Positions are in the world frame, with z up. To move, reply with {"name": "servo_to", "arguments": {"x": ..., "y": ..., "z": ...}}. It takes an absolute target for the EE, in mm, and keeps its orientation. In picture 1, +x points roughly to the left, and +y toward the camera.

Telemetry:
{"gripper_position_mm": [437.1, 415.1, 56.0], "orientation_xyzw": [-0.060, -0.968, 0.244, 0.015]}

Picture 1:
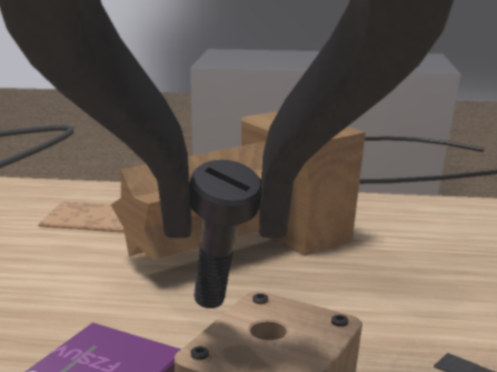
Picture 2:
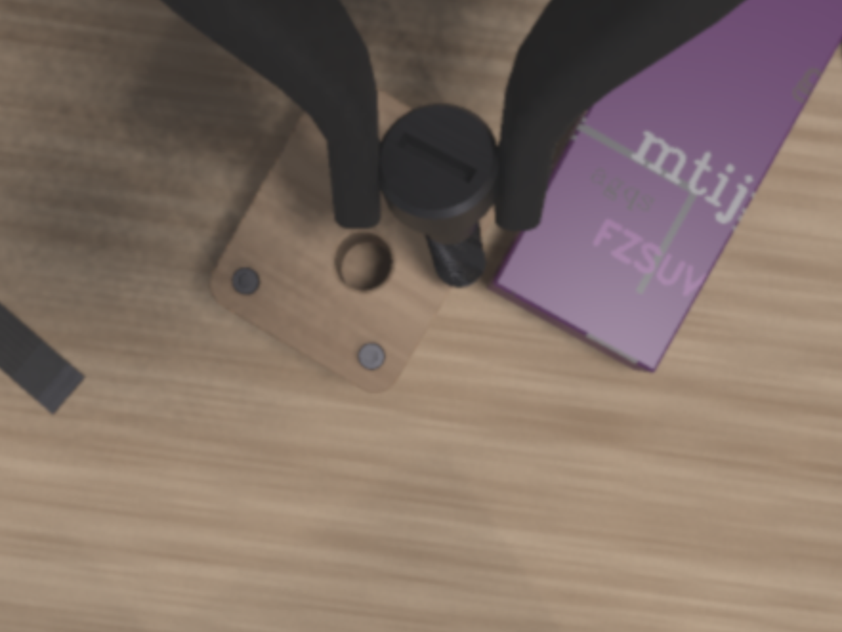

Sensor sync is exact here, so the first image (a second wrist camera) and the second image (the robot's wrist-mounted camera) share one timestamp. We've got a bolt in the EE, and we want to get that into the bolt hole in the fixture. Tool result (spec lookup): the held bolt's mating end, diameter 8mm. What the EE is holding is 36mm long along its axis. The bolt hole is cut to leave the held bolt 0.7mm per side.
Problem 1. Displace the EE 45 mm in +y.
{"name": "servo_to", "arguments": {"x": 437.1, "y": 460.1, "z": 56.0}}
